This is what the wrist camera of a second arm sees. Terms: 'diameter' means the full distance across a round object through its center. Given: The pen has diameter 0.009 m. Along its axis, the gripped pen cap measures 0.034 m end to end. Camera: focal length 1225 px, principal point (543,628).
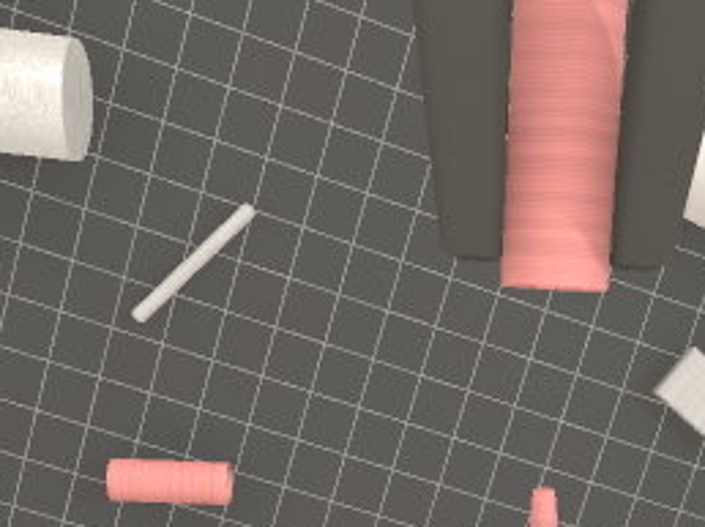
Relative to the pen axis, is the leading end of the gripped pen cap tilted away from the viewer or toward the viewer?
toward
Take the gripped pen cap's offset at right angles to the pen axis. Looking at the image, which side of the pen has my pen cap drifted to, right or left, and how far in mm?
Right, 1.2 mm
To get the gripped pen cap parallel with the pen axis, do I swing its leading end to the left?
no
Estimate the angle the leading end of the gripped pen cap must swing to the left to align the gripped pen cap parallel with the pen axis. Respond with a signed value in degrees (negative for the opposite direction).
-3.3
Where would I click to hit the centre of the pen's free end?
(543,489)
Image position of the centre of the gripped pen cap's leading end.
(554,289)
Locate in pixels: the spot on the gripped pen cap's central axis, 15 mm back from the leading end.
(561,152)
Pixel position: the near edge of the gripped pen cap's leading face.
(554,288)
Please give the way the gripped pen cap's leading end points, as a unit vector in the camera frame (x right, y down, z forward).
[-0.06, 0.97, 0.25]
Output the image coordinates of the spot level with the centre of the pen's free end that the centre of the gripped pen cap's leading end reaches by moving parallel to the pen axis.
(553,491)
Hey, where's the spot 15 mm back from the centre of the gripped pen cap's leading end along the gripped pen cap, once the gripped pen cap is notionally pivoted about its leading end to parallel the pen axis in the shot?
(554,151)
